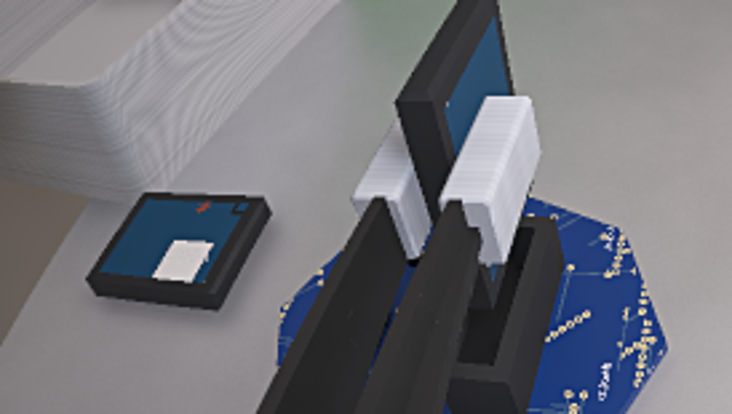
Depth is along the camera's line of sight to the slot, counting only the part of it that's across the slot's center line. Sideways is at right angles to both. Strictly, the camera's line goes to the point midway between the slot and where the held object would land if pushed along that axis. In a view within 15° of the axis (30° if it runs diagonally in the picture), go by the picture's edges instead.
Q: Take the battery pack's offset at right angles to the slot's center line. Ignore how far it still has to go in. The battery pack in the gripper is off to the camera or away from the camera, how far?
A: Away from the camera, 6.5 mm.
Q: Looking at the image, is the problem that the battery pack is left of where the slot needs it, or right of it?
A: It's right of it.
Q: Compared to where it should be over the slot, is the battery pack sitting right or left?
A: right
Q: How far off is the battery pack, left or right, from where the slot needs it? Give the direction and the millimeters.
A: 3.2 mm right
